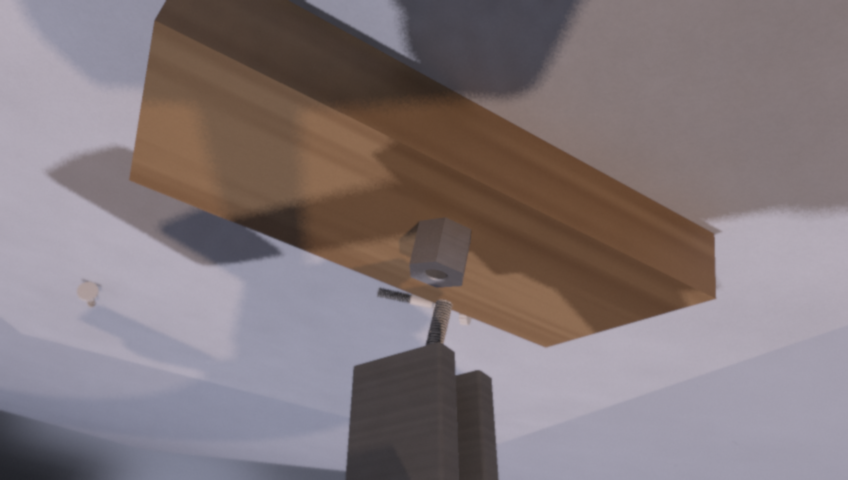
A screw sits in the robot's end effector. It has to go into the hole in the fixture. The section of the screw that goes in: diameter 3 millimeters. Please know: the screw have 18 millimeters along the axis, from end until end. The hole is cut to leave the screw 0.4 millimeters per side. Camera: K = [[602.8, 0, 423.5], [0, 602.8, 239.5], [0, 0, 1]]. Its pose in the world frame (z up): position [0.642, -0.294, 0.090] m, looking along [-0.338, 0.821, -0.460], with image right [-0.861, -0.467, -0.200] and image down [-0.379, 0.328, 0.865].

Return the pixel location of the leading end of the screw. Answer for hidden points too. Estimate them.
[444, 303]
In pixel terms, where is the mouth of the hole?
[436, 275]
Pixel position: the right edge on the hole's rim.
[447, 277]
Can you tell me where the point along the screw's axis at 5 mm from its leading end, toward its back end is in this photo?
[437, 329]
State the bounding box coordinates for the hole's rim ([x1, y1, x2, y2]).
[425, 270, 447, 280]
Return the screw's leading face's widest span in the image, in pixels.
18
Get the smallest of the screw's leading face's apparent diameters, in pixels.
8
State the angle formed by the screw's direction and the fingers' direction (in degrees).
13
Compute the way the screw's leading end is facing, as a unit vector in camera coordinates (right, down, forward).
[0.23, -0.82, 0.53]
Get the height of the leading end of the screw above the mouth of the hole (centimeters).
0.46
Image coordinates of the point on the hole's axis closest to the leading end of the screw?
[430, 299]
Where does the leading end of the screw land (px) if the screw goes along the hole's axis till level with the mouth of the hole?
[449, 279]
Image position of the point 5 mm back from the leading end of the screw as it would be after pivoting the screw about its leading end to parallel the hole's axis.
[438, 330]
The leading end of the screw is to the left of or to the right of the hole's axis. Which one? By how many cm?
0.23 cm right
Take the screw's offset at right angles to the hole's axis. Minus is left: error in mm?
2.3 mm
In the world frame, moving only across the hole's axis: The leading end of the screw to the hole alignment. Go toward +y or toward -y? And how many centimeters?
0.05 cm +y
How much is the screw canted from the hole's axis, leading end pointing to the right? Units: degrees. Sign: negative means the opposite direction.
+2
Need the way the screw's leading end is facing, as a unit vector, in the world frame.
[-0.06, 0.06, -1.00]
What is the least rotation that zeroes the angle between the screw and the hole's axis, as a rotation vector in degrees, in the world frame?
[-3, -4, 0]
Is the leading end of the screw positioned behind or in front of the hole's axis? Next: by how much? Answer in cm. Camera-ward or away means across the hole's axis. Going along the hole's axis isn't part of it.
0.06 cm behind
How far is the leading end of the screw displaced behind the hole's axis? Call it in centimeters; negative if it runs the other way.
+0.06
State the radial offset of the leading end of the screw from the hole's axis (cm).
0.24
